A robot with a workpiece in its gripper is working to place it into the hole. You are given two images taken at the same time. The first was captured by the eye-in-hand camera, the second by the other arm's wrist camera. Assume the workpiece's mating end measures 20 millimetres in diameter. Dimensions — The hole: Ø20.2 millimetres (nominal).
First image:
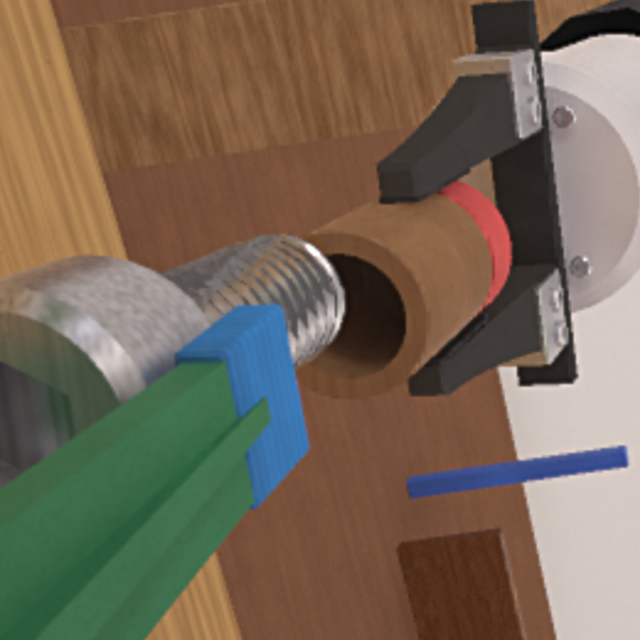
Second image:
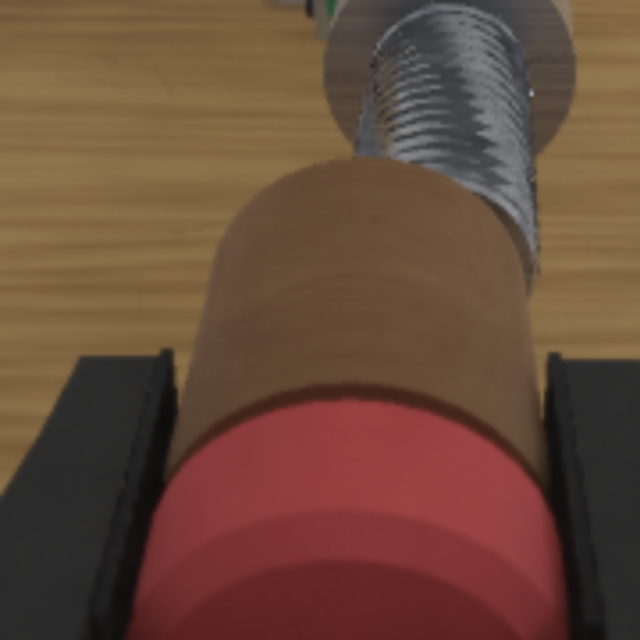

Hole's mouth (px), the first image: [343, 316]
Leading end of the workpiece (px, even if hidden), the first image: [282, 298]
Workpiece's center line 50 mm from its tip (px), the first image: [85, 399]
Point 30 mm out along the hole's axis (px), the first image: [255, 379]
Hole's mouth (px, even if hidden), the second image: [367, 297]
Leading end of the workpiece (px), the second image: [437, 268]
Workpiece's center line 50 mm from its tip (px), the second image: [449, 64]
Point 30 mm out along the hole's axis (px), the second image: [374, 149]
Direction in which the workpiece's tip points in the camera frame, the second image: [-0.08, 0.51, -0.86]
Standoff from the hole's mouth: 11.5 mm
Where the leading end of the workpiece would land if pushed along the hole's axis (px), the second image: [439, 333]
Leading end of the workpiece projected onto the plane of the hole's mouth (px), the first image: [314, 278]
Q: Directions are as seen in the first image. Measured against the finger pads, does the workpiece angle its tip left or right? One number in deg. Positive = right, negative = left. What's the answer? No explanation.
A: -1
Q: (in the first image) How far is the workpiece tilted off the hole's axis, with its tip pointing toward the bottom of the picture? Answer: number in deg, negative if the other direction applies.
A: 3
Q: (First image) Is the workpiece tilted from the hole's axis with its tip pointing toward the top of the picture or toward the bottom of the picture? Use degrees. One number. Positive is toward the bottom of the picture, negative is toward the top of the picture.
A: 3
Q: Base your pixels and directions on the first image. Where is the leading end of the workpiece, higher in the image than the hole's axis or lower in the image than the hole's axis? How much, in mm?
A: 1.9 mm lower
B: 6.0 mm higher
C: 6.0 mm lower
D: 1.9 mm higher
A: B
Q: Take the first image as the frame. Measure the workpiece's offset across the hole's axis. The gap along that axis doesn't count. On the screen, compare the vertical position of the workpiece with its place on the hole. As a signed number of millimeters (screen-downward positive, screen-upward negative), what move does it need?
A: +6.0 mm
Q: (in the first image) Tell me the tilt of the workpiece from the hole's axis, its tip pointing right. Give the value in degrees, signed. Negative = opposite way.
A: 0
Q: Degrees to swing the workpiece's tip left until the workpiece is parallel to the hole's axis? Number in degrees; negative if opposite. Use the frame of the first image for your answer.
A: 0
